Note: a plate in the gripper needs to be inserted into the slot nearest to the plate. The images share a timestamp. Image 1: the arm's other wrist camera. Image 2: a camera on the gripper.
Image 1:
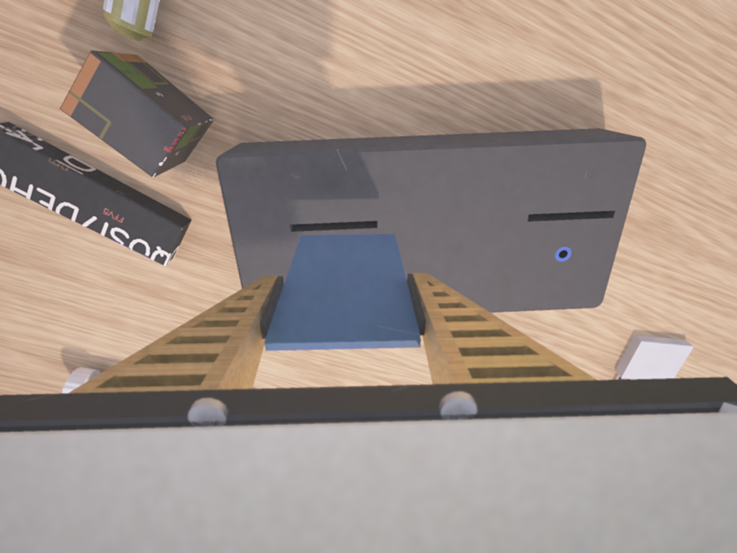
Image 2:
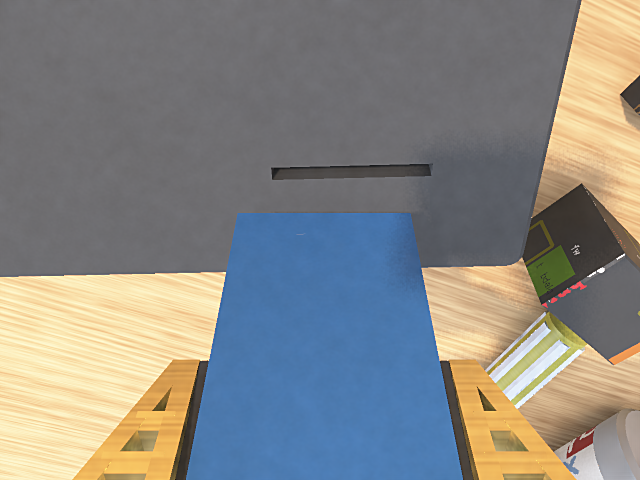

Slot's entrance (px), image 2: (351, 171)
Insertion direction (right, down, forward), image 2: [0.00, -0.62, 0.79]
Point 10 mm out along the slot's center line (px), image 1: (332, 235)
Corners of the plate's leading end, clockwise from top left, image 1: (300, 235), (395, 233), (394, 239), (301, 241)
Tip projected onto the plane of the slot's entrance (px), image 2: (324, 176)
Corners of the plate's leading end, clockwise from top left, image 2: (237, 212), (410, 212), (409, 221), (238, 221)

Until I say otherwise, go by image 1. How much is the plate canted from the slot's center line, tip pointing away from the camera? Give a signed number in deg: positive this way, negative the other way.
0
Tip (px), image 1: (348, 237)
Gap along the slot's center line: 15.1 mm
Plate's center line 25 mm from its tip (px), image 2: (324, 305)
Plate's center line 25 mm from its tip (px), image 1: (346, 267)
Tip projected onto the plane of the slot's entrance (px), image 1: (348, 223)

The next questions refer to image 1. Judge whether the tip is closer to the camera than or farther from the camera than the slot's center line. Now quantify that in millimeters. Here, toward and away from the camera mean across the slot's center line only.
1.8 mm closer
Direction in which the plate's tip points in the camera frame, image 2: [0.00, -0.61, 0.79]
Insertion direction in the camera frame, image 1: [-0.03, -0.46, 0.89]
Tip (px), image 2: (324, 217)

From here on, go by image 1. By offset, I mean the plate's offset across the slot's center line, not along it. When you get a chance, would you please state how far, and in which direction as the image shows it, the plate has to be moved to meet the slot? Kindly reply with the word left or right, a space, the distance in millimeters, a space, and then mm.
left 5.9 mm

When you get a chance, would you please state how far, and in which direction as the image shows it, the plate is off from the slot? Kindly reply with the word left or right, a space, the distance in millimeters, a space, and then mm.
right 5.9 mm
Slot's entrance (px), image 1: (333, 226)
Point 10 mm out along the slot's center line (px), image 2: (353, 197)

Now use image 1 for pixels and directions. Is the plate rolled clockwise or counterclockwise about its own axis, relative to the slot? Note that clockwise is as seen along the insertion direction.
Clockwise
